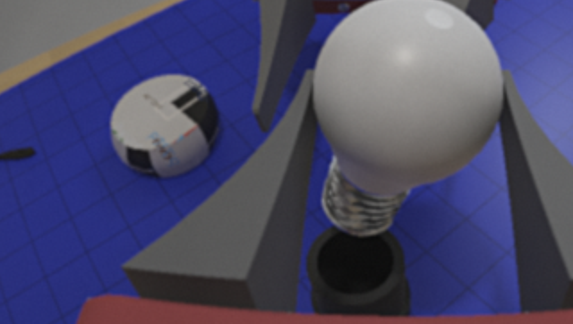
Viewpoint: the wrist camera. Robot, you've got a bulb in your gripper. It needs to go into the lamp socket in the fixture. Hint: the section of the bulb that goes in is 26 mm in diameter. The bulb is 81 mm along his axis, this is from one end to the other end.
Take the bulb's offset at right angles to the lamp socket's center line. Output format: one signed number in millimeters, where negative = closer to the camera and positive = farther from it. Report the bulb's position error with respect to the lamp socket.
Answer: 11
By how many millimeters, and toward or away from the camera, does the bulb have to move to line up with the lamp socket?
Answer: 11 mm toward the camera.
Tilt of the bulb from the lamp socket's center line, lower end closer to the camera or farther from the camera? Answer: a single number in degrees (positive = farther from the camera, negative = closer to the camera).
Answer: 4
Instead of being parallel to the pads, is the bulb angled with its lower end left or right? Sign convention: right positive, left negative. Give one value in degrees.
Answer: -17
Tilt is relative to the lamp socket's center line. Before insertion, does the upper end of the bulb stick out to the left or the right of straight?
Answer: right
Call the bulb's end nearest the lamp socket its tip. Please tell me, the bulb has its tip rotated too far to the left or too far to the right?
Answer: Too far to the left.
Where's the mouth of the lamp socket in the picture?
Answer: (355, 260)
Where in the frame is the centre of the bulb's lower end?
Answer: (358, 204)
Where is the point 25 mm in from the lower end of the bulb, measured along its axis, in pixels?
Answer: (377, 161)
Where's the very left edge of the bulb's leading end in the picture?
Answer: (323, 203)
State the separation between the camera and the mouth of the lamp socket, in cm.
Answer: 20.1 cm
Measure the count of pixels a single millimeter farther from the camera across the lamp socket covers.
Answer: 2.4
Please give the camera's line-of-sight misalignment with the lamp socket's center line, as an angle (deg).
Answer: 30
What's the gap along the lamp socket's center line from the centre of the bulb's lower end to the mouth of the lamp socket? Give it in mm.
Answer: 19 mm
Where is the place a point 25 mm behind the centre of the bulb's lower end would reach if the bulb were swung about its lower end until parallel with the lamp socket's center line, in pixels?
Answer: (352, 157)
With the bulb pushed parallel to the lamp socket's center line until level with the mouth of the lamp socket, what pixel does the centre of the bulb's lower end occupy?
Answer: (361, 234)
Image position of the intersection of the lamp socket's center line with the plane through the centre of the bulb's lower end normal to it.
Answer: (350, 232)
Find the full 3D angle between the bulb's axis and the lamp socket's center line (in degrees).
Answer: 17
